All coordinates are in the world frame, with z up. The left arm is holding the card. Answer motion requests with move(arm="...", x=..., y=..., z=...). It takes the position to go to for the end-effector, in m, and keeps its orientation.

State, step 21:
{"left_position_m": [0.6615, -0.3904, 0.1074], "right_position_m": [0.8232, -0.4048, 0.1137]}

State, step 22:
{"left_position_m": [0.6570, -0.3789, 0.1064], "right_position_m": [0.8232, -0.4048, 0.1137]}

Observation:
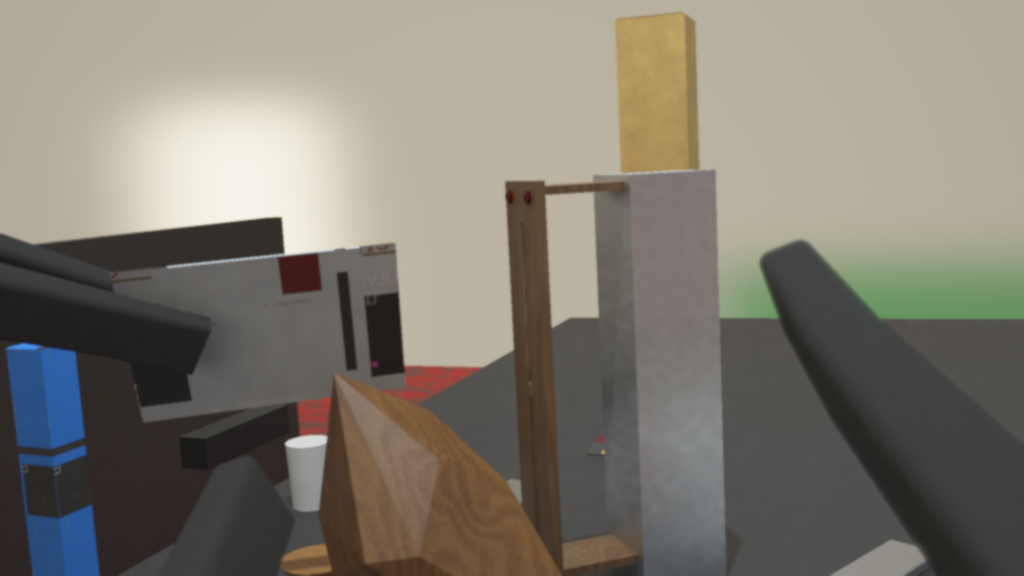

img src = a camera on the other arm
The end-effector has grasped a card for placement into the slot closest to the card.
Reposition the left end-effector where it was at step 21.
move(arm="left", x=0.6615, y=-0.3904, z=0.1074)
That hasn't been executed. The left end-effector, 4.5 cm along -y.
move(arm="left", x=0.6570, y=-0.4239, z=0.1064)
